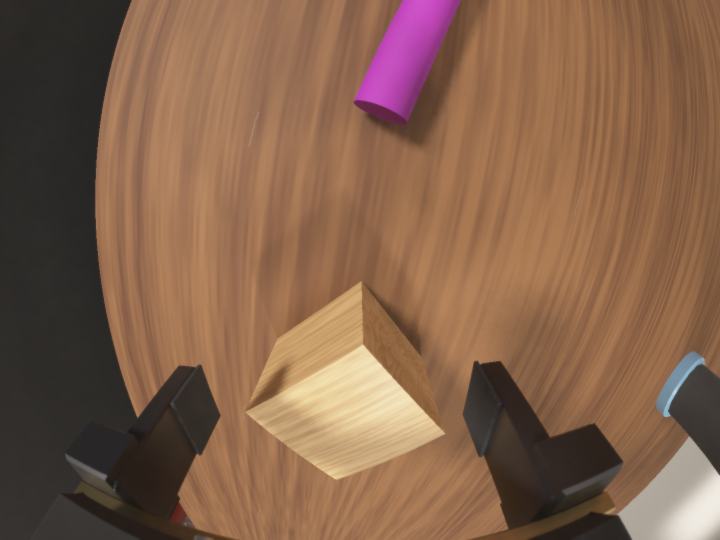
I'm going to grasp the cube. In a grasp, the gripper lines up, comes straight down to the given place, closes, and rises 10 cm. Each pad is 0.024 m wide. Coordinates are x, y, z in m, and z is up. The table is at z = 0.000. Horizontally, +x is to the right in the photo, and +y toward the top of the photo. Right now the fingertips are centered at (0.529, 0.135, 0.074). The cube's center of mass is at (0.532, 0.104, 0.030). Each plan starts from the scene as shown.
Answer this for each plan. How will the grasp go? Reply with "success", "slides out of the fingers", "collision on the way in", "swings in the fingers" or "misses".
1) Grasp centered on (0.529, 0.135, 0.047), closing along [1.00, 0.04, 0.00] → slides out of the fingers
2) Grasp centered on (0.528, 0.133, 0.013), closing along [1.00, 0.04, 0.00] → slides out of the fingers
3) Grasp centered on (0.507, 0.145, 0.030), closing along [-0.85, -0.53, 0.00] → misses
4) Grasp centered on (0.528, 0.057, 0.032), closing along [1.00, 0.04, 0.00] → slides out of the fingers
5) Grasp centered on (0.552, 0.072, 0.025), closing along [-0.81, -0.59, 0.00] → success
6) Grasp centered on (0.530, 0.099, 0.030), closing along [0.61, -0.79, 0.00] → success
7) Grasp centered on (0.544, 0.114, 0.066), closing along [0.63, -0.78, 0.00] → misses
